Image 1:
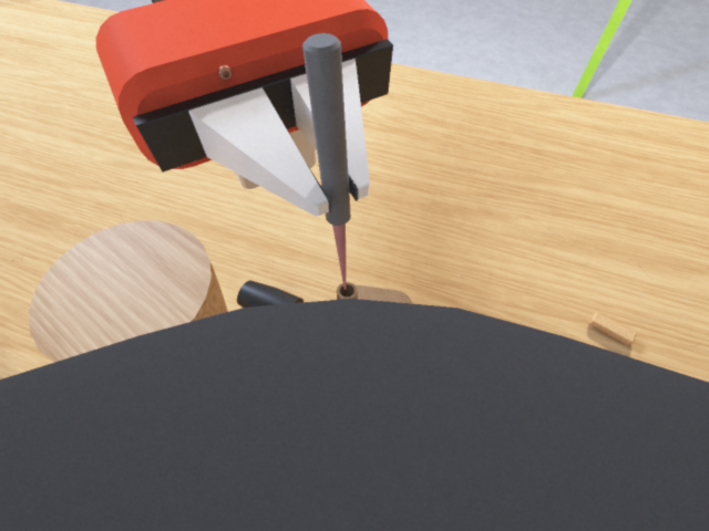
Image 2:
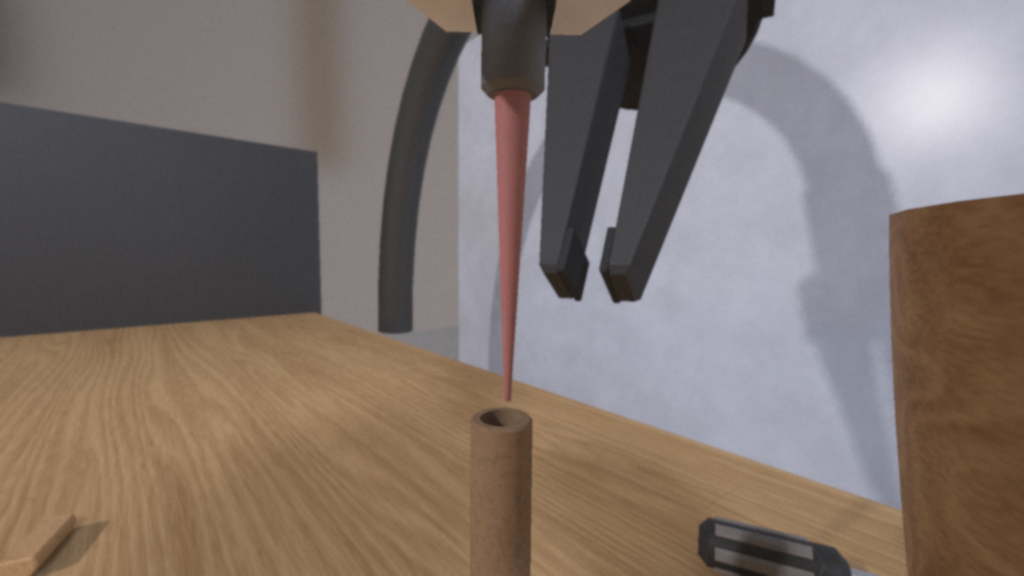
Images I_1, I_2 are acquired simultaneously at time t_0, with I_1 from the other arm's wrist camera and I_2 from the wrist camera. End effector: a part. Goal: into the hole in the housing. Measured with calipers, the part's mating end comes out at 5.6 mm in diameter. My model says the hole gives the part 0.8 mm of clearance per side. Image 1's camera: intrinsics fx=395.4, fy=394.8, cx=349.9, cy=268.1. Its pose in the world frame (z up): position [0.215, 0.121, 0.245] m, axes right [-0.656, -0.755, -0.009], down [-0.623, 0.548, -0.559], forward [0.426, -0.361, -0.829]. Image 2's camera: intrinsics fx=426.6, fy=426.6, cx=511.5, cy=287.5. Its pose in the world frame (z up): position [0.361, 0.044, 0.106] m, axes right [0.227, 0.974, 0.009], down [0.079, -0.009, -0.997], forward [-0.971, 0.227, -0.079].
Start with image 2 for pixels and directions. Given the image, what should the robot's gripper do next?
Tilt the part's upper end 3 degrees to the far side, pivoting on its tip. Move the part 1.0 mm left. Then push it straight in.
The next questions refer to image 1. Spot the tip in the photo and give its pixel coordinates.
(345, 288)
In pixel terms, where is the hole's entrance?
(347, 290)
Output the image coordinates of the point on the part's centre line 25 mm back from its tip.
(342, 256)
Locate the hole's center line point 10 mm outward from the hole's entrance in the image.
(346, 279)
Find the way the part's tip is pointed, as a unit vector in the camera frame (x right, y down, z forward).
[0.04, 0.59, 0.80]
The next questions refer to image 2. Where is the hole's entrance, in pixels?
(501, 417)
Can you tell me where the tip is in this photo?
(507, 400)
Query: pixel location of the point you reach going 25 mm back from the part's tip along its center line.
(510, 251)
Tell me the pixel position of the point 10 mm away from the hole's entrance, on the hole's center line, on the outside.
(502, 359)
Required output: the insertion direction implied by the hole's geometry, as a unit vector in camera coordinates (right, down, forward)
[-0.01, 1.00, 0.08]
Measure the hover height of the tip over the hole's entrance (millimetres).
3.0
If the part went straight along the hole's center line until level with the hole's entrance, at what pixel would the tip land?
(507, 417)
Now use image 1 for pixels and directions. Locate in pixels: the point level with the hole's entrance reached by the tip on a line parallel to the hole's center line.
(345, 291)
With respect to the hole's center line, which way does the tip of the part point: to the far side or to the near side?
near side
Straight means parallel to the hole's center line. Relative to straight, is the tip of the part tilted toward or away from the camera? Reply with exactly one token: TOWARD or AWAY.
TOWARD
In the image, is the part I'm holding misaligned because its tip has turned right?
Yes
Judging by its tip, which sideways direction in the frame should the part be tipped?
Left
